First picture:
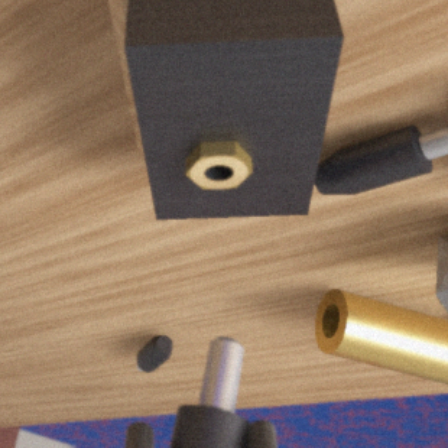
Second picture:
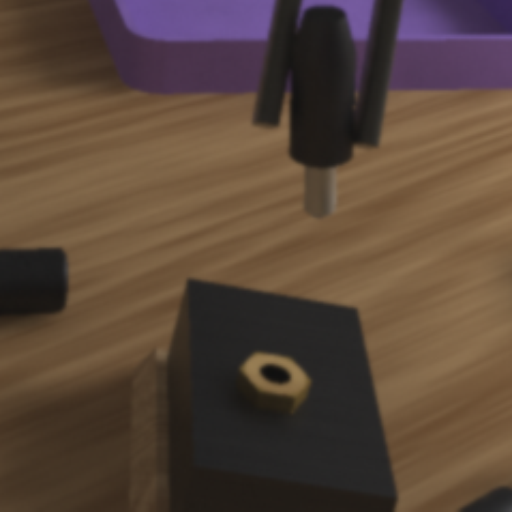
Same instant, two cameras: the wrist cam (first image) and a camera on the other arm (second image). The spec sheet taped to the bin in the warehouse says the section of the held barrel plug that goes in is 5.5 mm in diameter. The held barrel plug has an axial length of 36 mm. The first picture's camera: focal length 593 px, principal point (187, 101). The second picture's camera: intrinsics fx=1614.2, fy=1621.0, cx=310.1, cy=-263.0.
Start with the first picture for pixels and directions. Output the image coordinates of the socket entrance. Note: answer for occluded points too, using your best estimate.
(219, 173)
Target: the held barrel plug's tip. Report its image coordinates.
(227, 341)
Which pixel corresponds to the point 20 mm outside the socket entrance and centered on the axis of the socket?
(224, 272)
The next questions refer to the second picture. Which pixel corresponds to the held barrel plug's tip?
(319, 212)
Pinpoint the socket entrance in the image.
(275, 374)
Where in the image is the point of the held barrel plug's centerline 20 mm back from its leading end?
(322, 103)
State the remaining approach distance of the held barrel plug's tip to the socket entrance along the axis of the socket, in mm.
31.4 mm
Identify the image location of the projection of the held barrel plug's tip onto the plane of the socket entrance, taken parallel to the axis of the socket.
(274, 374)
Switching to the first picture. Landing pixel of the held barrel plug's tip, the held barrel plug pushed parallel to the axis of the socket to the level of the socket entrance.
(218, 173)
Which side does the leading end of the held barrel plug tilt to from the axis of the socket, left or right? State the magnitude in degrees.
right, 13.0°
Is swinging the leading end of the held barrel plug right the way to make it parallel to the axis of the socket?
no
